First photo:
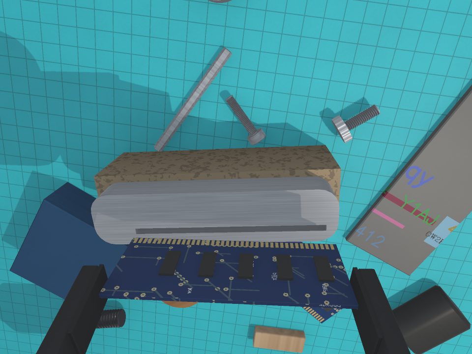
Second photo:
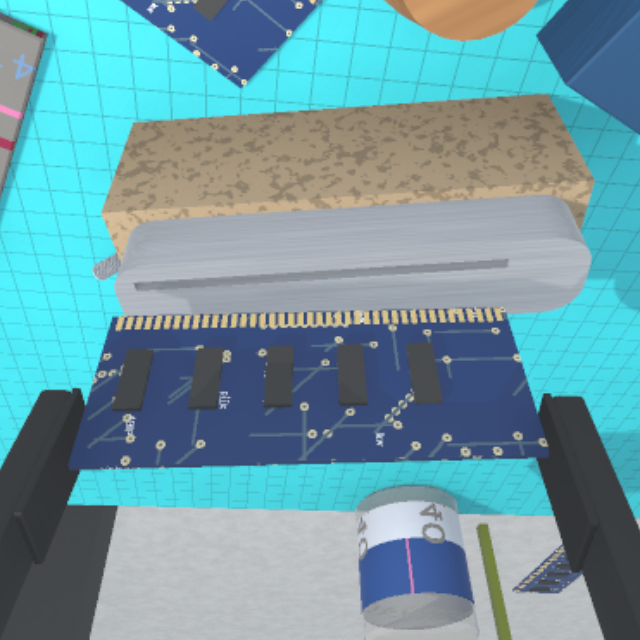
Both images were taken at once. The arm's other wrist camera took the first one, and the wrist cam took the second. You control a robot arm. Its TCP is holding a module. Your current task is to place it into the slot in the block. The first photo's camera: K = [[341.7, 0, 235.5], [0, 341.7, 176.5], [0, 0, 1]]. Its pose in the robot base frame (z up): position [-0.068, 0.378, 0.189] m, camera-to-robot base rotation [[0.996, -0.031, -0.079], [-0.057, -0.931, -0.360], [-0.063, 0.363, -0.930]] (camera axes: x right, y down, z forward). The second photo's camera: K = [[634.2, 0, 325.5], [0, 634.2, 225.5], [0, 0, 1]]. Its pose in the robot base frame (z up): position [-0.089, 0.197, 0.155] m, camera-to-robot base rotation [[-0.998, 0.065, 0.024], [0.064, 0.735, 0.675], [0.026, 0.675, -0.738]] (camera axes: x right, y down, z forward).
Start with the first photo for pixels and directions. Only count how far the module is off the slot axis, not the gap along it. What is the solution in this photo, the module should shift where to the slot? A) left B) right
A
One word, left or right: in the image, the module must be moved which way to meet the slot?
left
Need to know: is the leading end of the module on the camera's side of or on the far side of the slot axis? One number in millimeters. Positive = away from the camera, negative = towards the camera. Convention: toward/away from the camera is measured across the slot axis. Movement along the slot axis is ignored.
-0.7
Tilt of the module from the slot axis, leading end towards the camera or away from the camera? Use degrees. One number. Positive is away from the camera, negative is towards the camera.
-1
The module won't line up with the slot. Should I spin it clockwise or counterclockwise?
Spin it 3° counterclockwise.
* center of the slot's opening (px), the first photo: (228, 229)
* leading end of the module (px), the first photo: (233, 242)
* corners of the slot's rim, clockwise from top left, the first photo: (137, 228), (324, 224), (324, 230), (138, 234)
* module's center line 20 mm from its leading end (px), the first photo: (229, 273)
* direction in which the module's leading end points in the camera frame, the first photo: [0.06, -0.39, 0.92]
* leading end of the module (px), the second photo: (309, 313)
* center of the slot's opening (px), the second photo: (320, 275)
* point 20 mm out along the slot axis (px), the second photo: (322, 347)
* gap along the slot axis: 10.8 mm
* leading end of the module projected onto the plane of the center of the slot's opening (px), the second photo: (309, 276)
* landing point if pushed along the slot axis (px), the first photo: (234, 229)
